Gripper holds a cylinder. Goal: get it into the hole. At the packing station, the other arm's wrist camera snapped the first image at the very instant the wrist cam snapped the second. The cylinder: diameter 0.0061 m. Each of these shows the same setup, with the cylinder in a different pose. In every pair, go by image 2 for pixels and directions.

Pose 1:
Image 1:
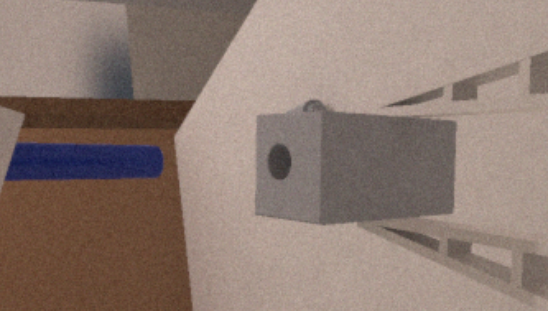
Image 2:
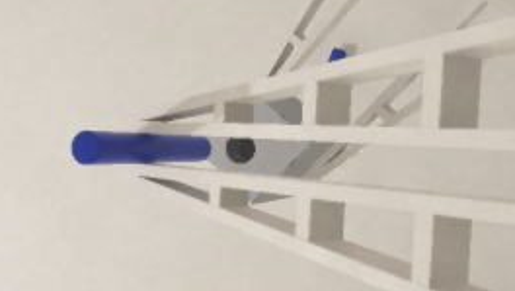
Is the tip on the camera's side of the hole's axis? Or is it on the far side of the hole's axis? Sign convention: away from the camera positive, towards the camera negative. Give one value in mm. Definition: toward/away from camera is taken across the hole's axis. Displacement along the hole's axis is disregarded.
0

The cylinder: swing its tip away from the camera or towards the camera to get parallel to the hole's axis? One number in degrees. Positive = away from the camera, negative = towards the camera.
0.0

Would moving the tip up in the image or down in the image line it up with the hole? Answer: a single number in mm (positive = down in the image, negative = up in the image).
0
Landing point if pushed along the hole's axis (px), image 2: x=240, y=148

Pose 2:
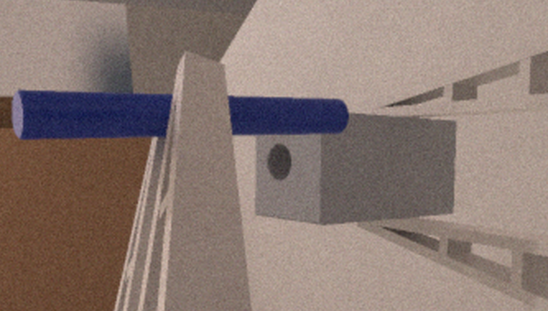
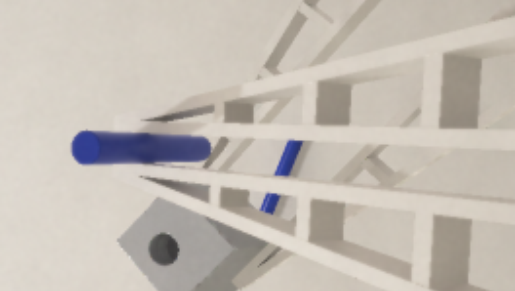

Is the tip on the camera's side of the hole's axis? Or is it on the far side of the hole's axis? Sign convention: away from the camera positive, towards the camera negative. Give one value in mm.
-12

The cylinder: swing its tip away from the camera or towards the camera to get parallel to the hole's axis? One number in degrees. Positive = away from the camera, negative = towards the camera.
0.2

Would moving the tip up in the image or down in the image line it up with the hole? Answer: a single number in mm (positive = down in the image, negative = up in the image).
24
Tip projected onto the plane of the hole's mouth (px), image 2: x=211, y=150

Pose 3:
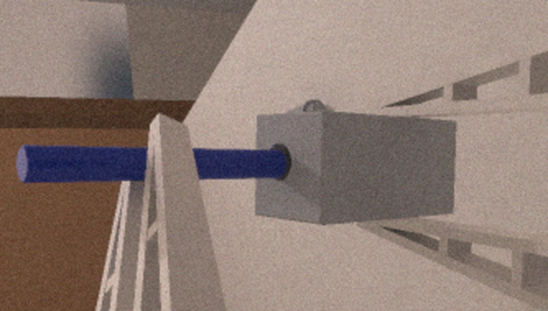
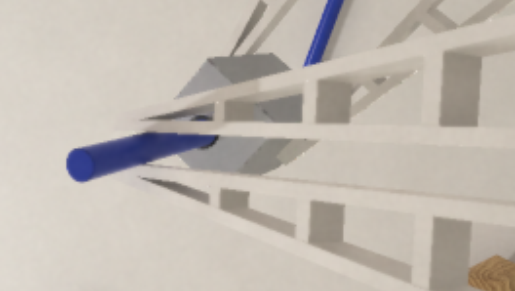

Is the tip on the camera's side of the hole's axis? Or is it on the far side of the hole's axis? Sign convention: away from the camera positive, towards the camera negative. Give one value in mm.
-1

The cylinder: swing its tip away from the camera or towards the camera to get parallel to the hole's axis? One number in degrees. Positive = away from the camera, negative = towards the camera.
0.0
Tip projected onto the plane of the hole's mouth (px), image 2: x=204, y=132

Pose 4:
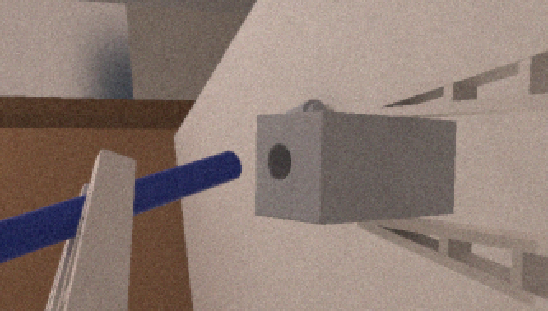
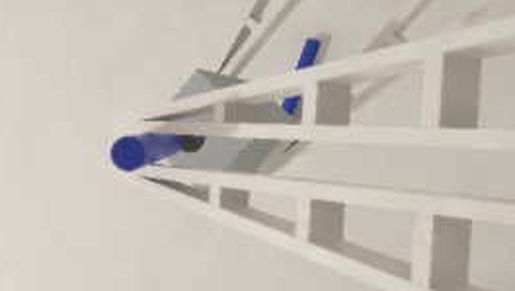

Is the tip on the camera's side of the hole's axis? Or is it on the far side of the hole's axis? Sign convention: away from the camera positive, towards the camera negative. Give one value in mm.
1

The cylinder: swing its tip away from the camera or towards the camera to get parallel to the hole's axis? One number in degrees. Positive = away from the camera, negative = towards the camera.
-16.0

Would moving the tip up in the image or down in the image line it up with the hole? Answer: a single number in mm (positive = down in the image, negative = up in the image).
-2
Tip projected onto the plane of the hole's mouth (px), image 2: x=187, y=143

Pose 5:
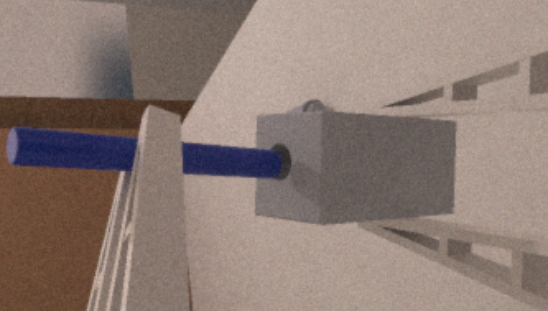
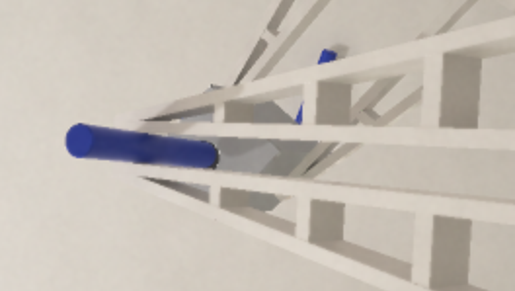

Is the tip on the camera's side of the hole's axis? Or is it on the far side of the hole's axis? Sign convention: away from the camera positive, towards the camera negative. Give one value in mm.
-1

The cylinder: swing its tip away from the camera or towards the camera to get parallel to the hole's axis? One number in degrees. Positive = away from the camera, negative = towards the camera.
2.2

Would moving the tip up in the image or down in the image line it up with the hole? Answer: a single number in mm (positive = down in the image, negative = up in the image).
1
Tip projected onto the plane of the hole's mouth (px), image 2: x=207, y=154

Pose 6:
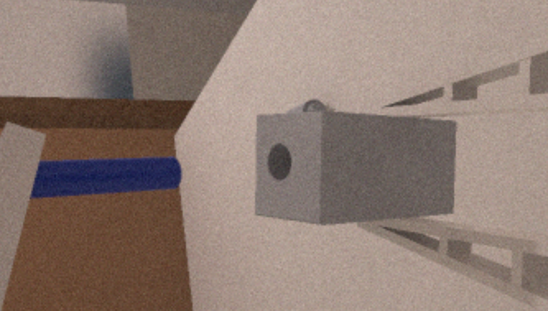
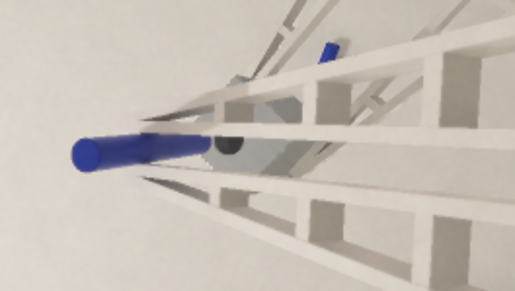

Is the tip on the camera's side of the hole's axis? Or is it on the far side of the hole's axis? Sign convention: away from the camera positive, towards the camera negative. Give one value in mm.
-2

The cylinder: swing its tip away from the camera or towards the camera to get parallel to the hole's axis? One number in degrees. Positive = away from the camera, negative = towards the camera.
0.1

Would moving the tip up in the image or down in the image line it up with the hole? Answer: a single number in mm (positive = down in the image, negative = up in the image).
-1
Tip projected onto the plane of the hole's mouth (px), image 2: x=236, y=142
